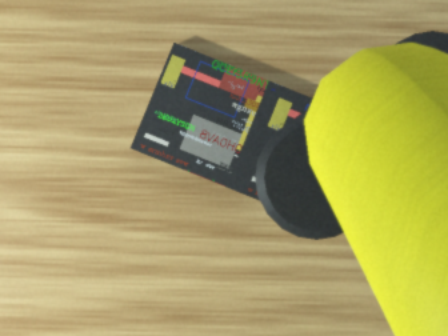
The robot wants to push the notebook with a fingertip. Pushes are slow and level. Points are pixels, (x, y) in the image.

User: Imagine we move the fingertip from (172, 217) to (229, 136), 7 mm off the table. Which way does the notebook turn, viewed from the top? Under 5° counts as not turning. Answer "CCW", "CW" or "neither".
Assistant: neither
